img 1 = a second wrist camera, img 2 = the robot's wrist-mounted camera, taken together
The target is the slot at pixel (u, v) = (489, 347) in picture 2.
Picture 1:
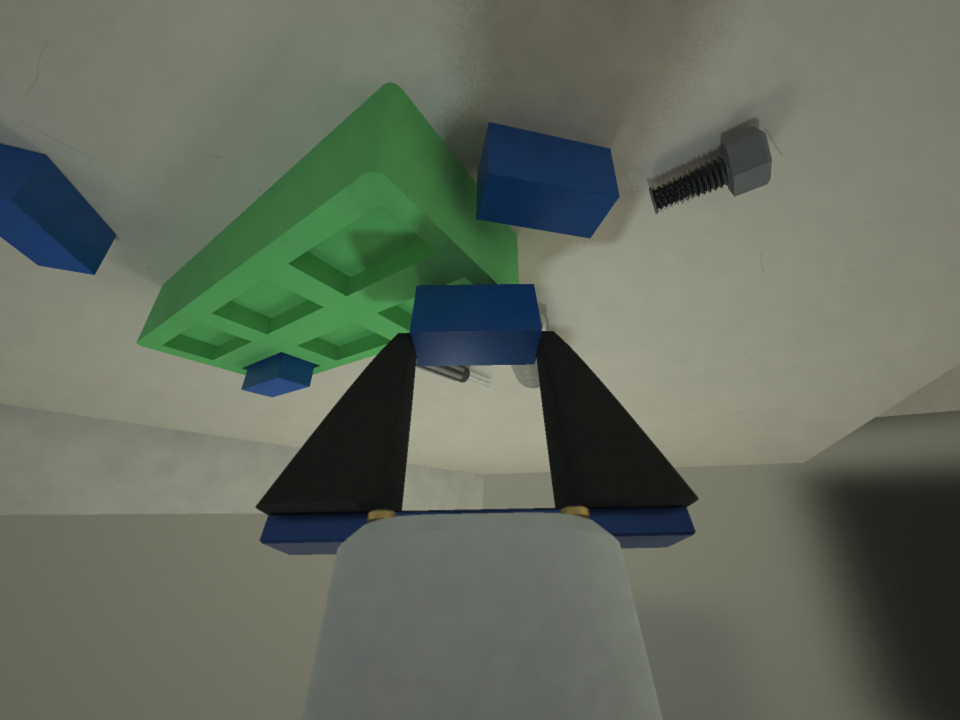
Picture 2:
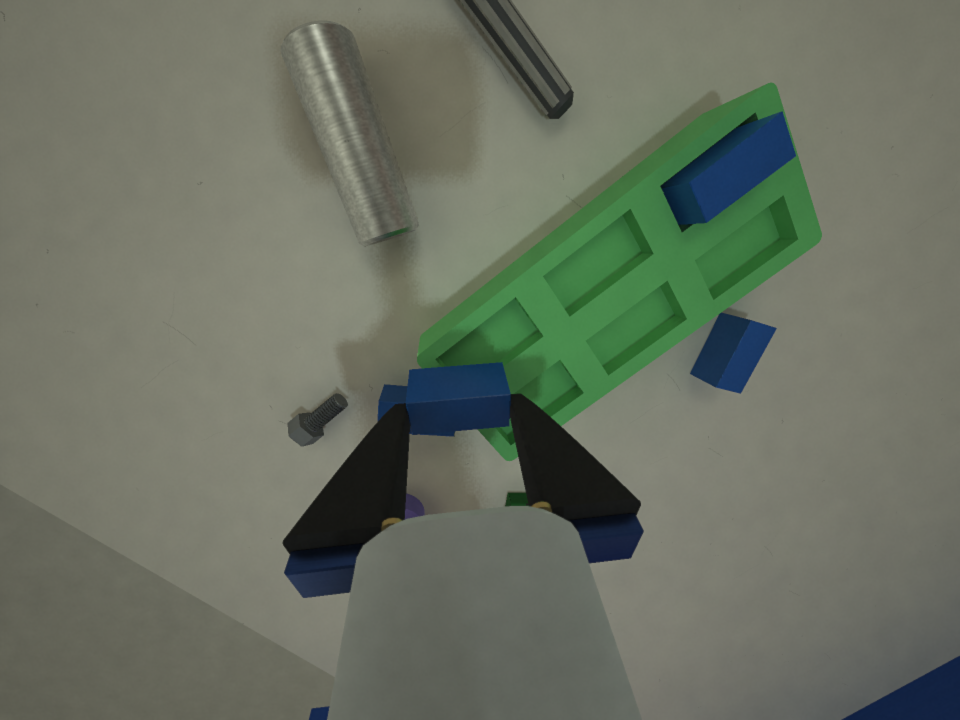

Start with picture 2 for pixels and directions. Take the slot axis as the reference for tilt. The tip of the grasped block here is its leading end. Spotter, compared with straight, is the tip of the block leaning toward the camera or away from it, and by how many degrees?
Toward the camera, 15°
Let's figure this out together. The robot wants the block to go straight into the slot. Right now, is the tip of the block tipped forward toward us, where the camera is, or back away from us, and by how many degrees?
Forward toward us, 15 degrees.
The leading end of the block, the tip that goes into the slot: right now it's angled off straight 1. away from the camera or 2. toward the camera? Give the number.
2
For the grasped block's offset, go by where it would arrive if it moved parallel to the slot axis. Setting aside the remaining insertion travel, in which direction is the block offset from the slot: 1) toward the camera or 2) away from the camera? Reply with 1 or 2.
2
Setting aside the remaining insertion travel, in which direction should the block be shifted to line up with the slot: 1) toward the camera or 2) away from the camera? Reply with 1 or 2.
1
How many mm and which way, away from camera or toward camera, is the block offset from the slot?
8.9 mm away from the camera.
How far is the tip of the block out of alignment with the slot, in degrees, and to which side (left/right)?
6 degrees, right
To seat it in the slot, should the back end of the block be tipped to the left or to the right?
right
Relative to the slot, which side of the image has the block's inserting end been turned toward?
Right
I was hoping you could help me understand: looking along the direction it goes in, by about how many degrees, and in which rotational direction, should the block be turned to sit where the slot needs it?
34° counterclockwise
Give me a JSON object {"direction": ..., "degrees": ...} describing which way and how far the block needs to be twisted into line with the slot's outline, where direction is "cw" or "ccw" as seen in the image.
{"direction": "ccw", "degrees": 34}
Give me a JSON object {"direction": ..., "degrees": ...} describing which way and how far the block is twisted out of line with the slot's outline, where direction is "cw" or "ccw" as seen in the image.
{"direction": "cw", "degrees": 34}
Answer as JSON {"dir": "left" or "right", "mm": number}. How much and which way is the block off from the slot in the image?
{"dir": "left", "mm": 18.8}
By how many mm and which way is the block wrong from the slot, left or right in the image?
18.8 mm left
